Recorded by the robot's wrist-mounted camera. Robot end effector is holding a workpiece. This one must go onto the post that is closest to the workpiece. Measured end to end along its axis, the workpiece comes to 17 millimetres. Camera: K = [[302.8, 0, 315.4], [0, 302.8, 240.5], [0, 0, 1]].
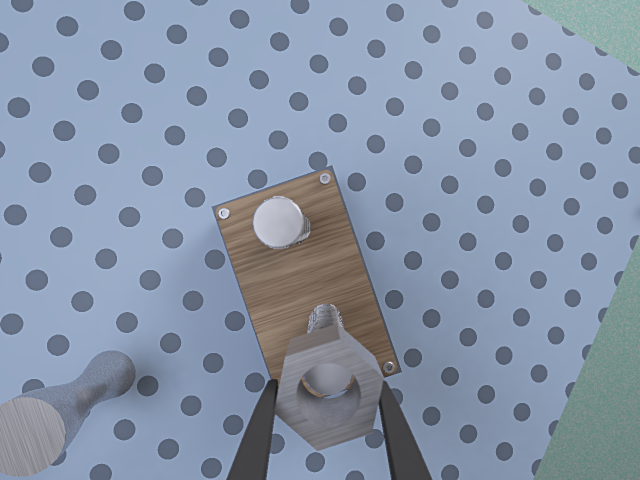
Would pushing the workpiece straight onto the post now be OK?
Yes. It's lined up and straight, so slide it straight on.
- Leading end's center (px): [327, 371]
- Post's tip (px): [328, 370]
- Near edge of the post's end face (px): [327, 346]
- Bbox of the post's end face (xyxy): [304, 346, 352, 394]
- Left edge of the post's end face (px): [304, 371]
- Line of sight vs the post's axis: 24.2°
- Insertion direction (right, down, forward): [0.02, -0.02, 1.00]
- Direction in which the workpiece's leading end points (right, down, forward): [0.02, -0.02, 1.00]

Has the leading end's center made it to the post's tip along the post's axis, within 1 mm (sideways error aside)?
Yes
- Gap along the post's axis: 0 mm
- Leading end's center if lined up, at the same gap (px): [328, 371]
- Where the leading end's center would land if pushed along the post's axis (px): [327, 370]
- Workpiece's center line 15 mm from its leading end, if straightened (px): [328, 391]
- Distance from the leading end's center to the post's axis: 0 mm
